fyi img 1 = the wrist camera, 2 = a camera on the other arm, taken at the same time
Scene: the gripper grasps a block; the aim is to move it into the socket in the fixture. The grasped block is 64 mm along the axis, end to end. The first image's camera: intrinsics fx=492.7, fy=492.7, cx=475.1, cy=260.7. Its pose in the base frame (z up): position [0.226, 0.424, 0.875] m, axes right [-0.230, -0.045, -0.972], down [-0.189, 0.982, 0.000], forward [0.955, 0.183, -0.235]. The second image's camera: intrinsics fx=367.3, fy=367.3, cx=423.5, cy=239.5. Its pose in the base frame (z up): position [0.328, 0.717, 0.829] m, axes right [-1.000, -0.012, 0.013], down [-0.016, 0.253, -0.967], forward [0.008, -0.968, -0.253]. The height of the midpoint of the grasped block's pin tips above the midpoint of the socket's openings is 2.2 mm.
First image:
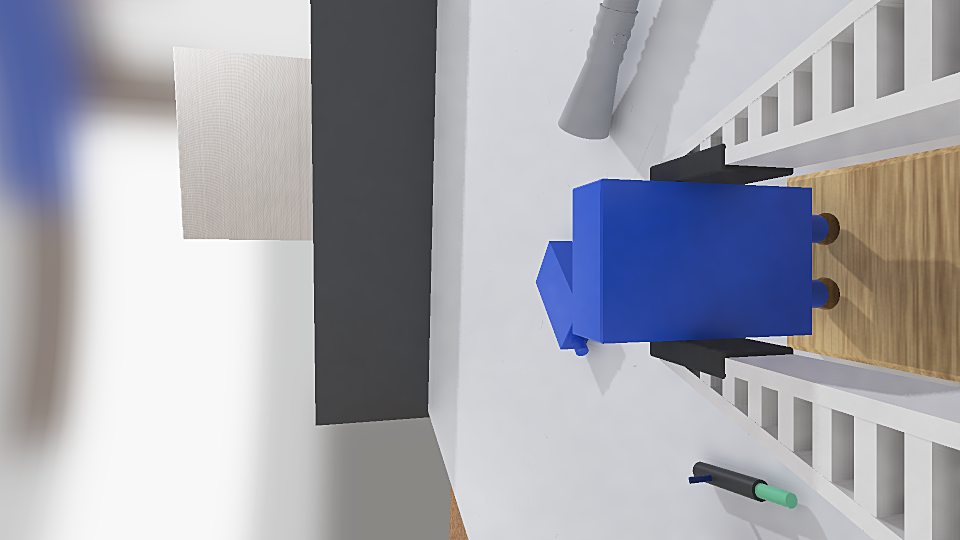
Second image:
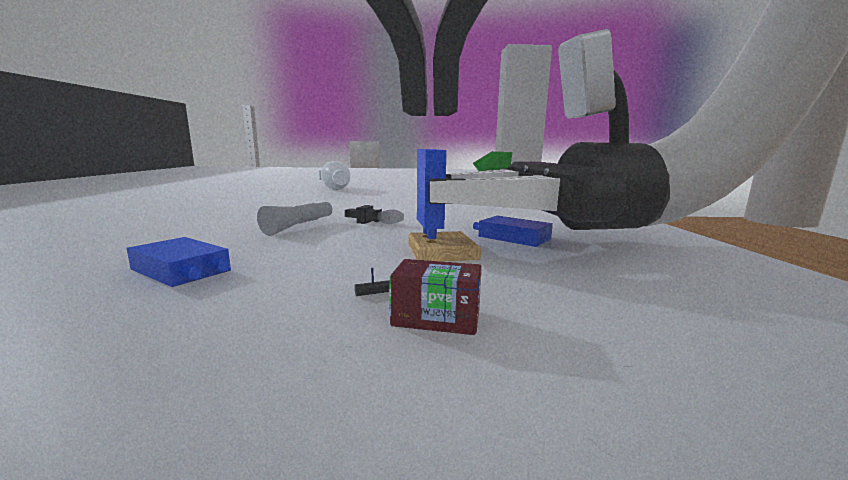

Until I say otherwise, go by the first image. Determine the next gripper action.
It's lined up and straight, so guide it straight in.
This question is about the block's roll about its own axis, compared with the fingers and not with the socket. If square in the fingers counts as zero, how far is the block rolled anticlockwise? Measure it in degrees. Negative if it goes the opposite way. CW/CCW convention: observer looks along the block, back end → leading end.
0
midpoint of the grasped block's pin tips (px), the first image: (817, 261)
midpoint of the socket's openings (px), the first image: (824, 261)
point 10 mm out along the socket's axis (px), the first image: (792, 261)
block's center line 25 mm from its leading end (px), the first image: (734, 261)
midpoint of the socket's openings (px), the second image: (429, 238)
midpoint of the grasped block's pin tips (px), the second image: (429, 236)
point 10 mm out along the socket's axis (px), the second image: (429, 226)
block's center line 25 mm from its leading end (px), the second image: (430, 203)
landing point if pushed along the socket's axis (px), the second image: (429, 238)
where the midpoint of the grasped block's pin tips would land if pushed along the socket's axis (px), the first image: (824, 261)
